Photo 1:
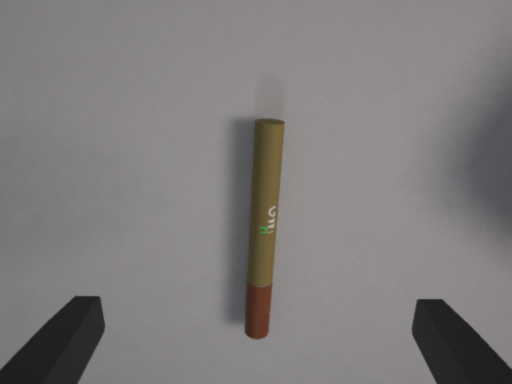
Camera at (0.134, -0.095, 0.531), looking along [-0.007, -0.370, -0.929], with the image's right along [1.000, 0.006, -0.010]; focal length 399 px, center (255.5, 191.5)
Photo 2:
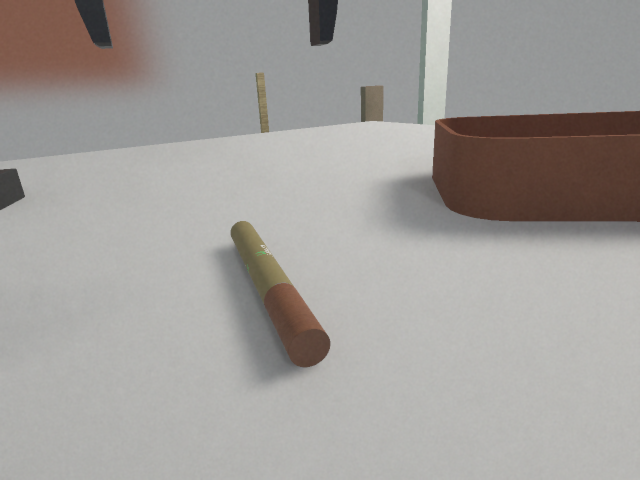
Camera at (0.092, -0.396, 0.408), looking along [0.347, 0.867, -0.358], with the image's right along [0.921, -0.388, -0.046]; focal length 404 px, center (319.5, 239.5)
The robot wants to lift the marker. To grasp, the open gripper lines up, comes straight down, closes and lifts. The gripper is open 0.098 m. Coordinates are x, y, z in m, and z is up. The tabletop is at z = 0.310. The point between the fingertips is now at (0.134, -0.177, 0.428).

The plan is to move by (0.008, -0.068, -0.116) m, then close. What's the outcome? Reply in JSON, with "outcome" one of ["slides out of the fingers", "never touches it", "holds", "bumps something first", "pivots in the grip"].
{"outcome": "holds"}

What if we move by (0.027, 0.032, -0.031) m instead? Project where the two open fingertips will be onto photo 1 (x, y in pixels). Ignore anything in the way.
(196, 183) and (472, 185)

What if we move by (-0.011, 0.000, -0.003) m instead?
(71, 306) and (376, 308)
